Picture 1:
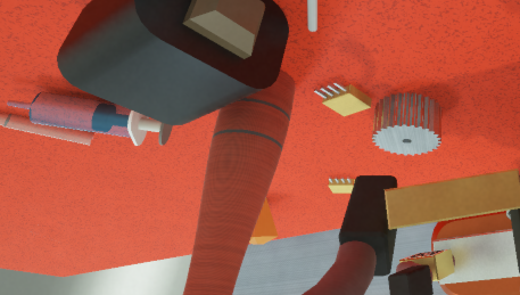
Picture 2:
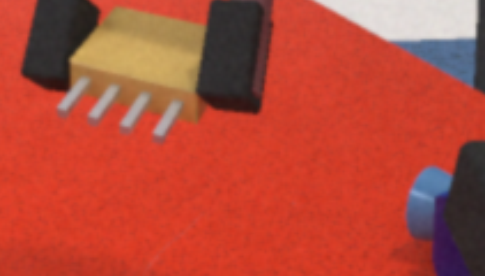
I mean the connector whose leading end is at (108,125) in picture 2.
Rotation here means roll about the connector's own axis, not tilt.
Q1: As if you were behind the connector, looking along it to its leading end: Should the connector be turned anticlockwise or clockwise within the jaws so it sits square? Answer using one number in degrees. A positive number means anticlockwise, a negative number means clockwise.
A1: -9
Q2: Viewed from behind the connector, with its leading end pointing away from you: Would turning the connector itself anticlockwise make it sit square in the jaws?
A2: no
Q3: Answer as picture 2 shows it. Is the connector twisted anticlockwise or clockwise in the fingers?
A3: clockwise
